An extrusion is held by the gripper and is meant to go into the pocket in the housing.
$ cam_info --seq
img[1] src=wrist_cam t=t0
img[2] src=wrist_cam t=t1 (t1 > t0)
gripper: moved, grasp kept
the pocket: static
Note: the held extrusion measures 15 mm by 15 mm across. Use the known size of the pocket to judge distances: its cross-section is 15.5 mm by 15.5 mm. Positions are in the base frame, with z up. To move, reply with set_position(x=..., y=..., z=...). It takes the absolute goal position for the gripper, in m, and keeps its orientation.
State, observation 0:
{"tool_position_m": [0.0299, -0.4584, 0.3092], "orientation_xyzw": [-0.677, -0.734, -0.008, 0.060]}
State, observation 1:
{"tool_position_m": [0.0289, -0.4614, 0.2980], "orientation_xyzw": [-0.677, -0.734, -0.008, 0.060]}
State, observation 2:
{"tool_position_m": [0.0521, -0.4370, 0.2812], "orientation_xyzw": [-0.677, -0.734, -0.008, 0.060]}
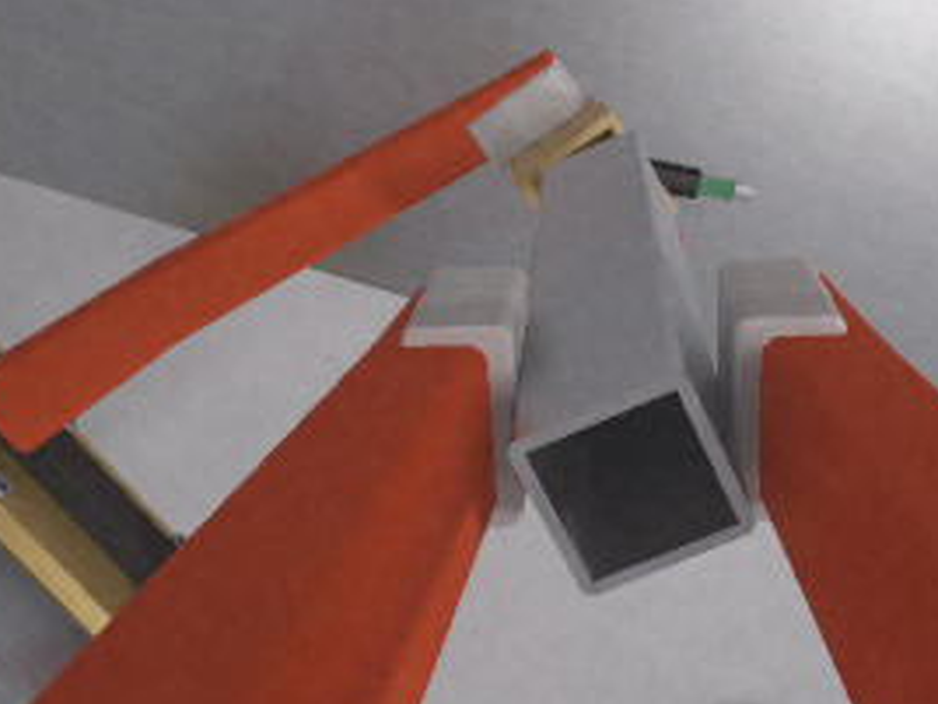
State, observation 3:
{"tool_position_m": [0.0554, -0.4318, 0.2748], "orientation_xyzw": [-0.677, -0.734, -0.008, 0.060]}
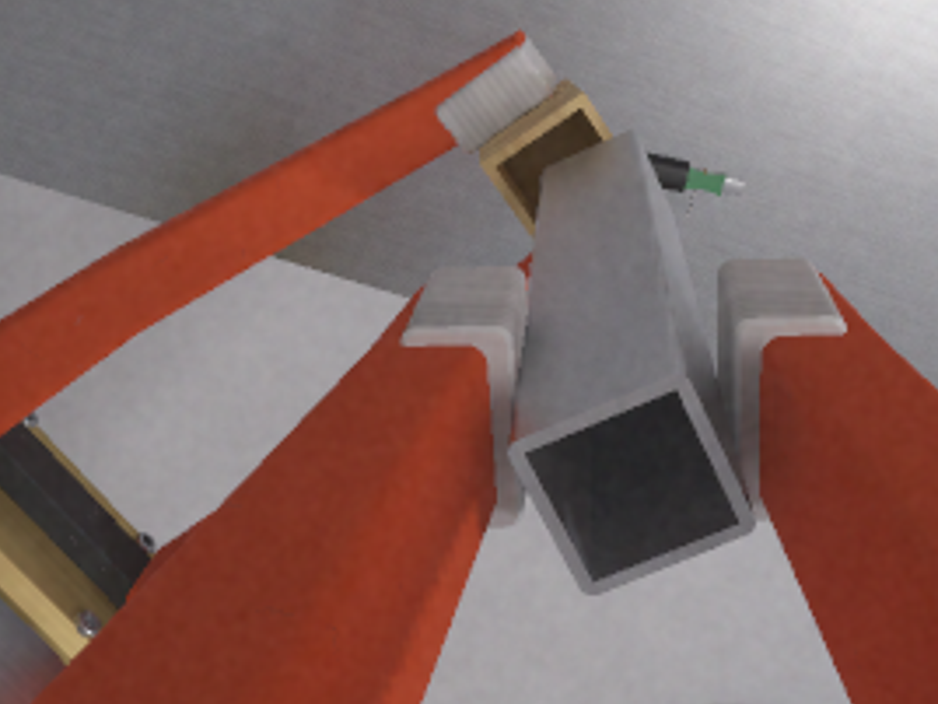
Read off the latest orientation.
[-0.677, -0.734, -0.008, 0.060]
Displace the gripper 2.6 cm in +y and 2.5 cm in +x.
set_position(x=0.0804, y=-0.4058, z=0.2748)
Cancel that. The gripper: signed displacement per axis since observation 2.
[0.0033, 0.0052, -0.0064]
